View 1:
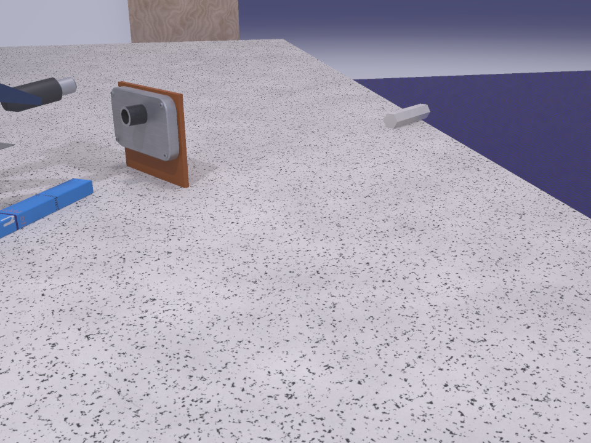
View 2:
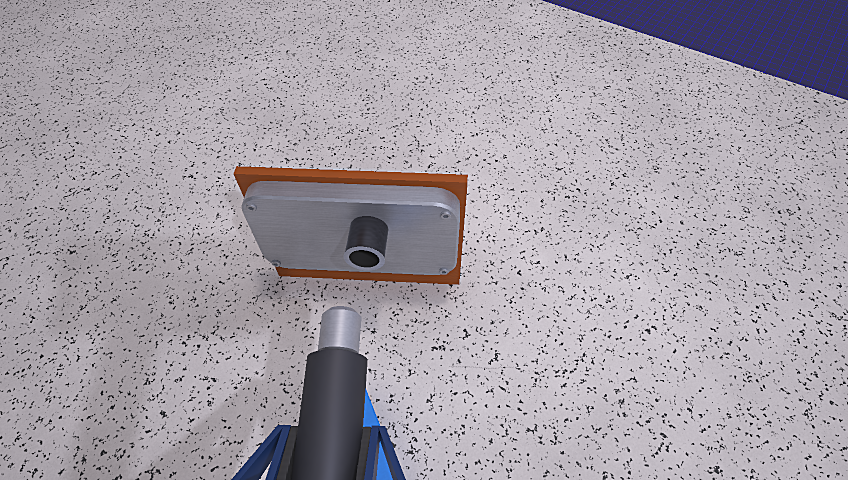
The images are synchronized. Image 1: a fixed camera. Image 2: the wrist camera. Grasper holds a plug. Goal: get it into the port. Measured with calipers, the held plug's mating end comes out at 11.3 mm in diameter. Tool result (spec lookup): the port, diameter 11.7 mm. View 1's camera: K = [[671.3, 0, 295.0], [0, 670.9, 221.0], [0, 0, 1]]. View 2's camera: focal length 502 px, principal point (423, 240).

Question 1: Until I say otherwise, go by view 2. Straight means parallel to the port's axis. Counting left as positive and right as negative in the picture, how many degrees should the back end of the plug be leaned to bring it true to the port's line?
4°
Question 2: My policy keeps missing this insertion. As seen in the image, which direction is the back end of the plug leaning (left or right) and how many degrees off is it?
Right, 4 degrees
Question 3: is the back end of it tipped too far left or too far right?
right
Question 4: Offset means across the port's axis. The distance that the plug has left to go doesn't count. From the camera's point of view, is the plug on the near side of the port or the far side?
The near side.
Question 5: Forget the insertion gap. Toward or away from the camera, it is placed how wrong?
Too much toward the camera
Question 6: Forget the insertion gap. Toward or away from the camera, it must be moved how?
Away from the camera
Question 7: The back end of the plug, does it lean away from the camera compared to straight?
Yes
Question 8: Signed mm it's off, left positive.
4 mm
